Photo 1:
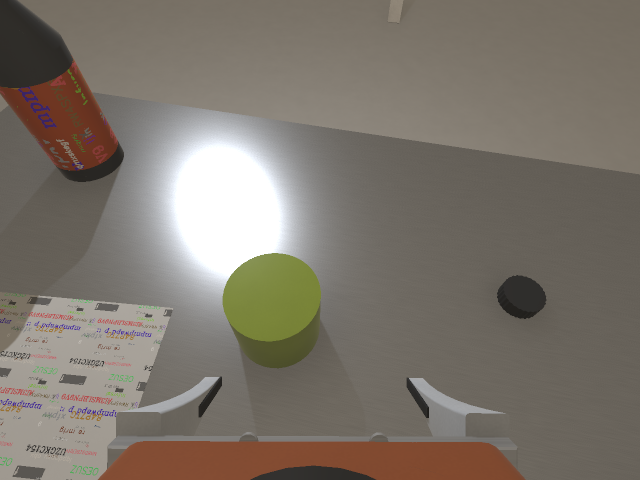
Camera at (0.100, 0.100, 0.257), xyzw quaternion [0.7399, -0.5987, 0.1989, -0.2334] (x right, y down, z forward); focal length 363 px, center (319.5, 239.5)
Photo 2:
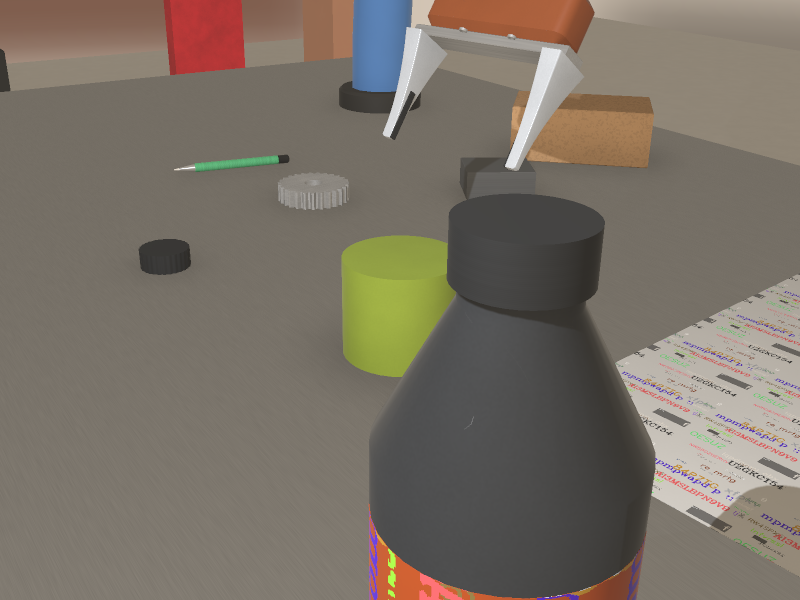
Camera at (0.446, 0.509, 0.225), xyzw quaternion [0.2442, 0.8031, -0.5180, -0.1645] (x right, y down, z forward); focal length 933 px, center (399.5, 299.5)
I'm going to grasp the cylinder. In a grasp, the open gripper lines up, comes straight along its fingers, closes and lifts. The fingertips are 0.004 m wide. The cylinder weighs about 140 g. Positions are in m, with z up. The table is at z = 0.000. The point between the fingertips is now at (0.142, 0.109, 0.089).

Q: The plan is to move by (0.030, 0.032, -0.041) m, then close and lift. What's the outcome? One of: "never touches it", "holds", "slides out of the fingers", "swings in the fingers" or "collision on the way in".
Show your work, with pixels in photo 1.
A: Open fingertips: (203, 337) and (341, 338)
Their height above the table: 0.048 m
Way in: clear.
The fingers overlap it by 0.006 m from their tips.
They meet a corner or a slope.
That's too steep for friction to hold.
Answer: slides out of the fingers

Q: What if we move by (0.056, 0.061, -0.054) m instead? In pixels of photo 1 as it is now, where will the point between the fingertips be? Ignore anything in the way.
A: (243, 298)

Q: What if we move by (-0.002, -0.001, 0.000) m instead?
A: (315, 385)

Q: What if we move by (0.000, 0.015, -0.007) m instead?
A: (282, 378)

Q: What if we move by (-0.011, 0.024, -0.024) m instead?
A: (261, 406)

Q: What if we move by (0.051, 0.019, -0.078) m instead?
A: (302, 332)

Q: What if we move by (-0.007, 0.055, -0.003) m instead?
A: (193, 373)

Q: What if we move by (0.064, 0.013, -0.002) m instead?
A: (315, 261)
